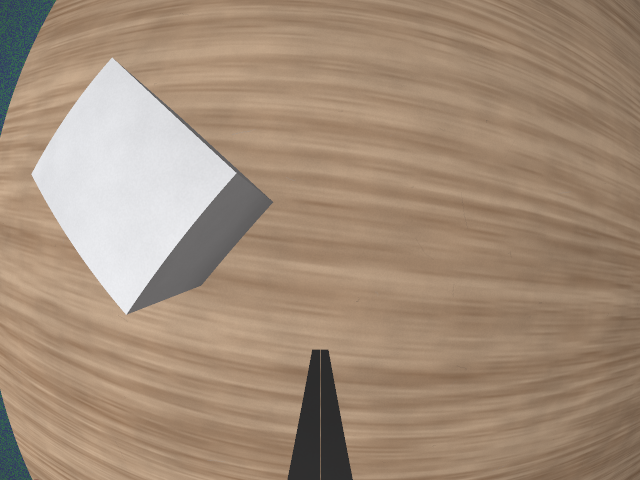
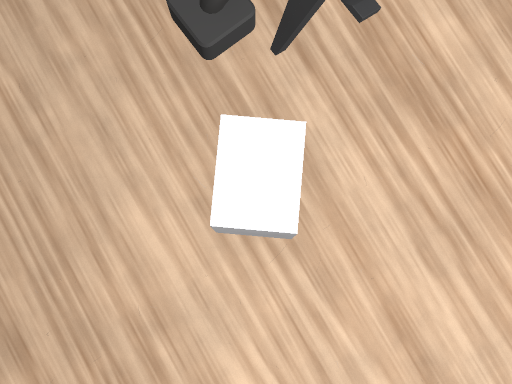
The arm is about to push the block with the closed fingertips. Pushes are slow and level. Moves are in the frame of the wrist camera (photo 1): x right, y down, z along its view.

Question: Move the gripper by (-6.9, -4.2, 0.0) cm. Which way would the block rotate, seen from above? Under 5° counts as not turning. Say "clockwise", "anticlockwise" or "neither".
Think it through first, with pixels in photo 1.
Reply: The push goes from (320, 356) to (174, 262).
In photo 1, it goes mostly left.
The center of mass is at (155, 186). Projected to the push's height, it's at (160, 188).
The push's line passes below the center of mass.
Pushing left, below the center of mass, turns it clockwise.
Answer: clockwise
